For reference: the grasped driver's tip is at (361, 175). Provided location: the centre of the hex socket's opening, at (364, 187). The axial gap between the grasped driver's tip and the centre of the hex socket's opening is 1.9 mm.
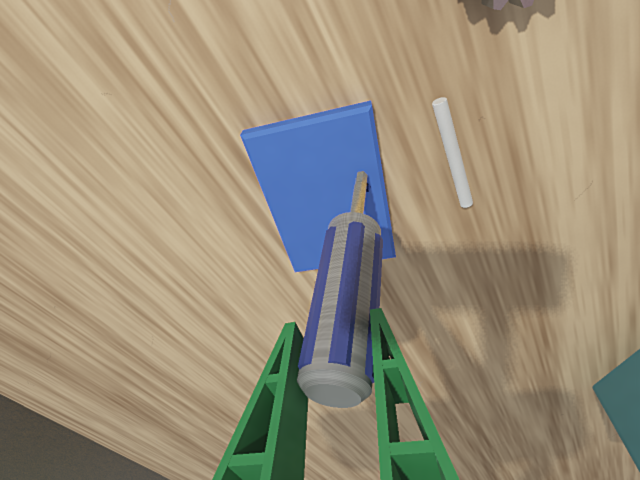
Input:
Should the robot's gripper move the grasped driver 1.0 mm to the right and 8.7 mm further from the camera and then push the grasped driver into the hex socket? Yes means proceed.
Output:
No. Swing the grasped driver's back end 7.2° to the right and 5.8° nearer to the camera, pivoting on its tip. Roll it 2.9° clockwise, as seen from its back end. Then make that move, and push it straight in.

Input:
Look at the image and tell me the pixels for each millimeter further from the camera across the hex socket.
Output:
1.6

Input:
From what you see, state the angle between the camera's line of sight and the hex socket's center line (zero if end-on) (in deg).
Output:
30.9

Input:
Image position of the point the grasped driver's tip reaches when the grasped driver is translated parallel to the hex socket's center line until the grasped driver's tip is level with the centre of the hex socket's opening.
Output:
(361, 173)

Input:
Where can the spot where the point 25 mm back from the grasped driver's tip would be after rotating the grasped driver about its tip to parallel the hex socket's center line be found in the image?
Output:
(364, 201)
